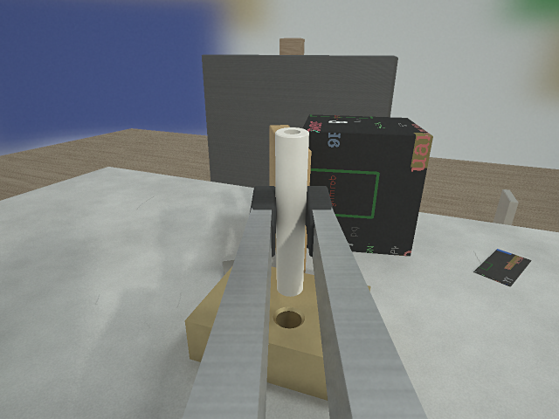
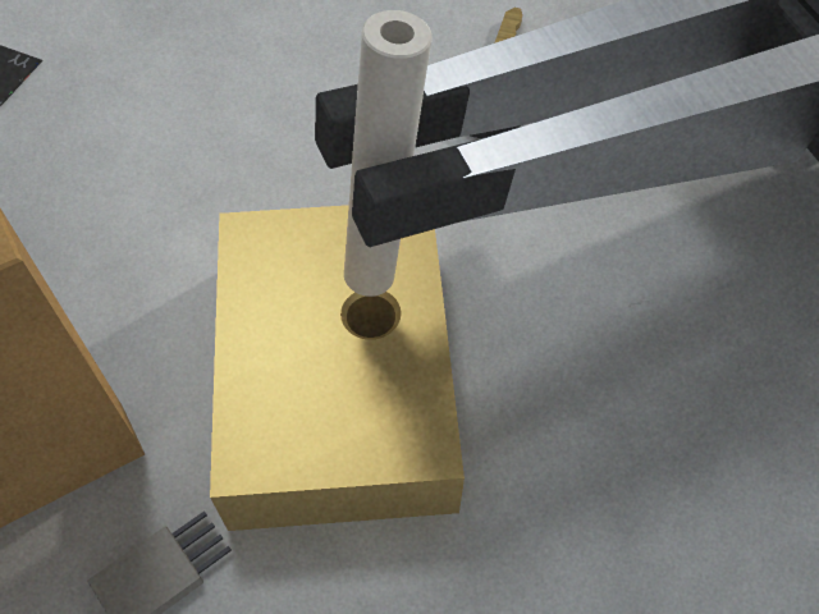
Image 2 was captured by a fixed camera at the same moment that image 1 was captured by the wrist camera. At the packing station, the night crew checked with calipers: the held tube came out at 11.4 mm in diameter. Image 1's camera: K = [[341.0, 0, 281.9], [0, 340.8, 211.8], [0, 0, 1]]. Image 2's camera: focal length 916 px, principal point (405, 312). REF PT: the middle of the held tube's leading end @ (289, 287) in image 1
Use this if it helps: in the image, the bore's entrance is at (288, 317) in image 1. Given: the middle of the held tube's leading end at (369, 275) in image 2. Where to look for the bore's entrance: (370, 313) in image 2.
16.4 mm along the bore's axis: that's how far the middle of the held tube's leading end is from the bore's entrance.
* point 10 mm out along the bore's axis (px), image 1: (289, 299)
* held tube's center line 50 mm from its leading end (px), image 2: (387, 113)
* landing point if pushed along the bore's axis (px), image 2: (371, 313)
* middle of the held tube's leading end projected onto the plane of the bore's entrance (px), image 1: (289, 317)
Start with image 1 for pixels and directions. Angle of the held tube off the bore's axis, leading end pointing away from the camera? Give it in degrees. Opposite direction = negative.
6.0
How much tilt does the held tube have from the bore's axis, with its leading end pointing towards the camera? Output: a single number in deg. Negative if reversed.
-6.0
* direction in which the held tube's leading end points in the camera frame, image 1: [0.00, 0.87, 0.49]
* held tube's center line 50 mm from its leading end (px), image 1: (291, 181)
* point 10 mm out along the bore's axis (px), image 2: (369, 290)
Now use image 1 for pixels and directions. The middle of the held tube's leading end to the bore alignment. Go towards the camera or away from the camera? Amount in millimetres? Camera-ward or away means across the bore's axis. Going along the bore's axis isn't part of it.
away, 0.2 mm
